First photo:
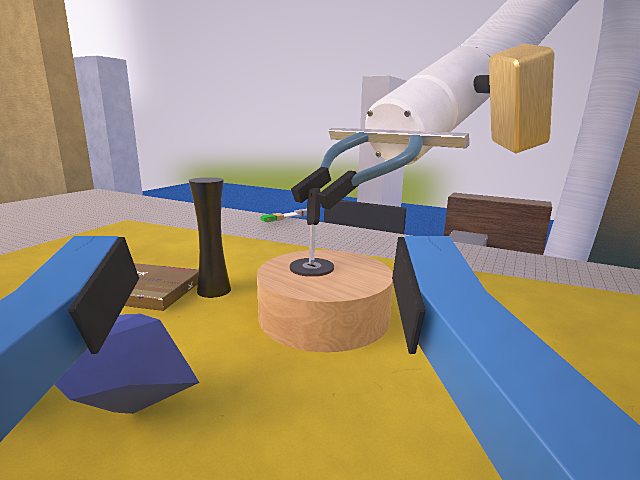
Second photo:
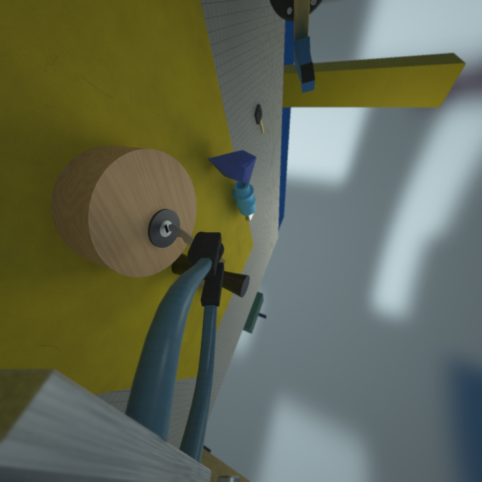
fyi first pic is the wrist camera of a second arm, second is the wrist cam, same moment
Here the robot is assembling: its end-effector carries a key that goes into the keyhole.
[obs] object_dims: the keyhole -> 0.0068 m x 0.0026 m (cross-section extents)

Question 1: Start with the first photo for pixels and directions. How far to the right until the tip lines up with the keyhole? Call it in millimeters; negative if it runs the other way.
0.3

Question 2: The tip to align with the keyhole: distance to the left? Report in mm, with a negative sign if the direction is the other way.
-0.3

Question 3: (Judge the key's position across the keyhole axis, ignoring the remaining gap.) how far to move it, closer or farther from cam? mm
farther, 2.9 mm

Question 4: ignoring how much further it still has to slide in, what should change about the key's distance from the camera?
make it farther

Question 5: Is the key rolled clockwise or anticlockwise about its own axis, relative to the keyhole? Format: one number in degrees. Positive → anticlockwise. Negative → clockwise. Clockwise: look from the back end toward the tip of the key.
-34

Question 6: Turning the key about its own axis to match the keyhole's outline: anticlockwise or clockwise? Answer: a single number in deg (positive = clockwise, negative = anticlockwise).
-34

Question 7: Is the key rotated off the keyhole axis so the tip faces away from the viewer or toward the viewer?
Toward

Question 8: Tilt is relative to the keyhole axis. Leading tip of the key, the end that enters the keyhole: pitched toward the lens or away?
Toward the lens

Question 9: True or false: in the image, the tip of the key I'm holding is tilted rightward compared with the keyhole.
False

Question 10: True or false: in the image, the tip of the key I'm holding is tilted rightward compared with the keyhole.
False

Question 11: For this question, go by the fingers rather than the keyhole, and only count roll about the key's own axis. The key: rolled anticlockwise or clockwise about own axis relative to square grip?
Clockwise
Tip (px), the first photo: (311, 264)
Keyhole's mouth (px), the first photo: (311, 265)
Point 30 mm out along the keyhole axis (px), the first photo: (312, 221)
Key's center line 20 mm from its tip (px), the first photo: (312, 234)
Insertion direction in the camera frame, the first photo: [-0.01, 0.95, 0.30]
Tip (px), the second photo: (169, 225)
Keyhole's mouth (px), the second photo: (166, 228)
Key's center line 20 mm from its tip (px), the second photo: (187, 239)
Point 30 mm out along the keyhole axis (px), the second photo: (199, 237)
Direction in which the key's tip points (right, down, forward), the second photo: [-0.78, -0.50, 0.36]
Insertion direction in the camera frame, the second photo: [-0.92, -0.23, 0.32]
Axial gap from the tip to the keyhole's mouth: 1.8 mm
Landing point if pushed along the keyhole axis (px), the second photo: (168, 225)
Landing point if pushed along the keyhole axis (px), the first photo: (311, 266)

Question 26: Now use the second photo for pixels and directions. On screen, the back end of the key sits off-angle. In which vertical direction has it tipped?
Down

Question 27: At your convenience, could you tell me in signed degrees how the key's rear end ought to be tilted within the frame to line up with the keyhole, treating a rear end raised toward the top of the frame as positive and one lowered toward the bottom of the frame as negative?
+17°
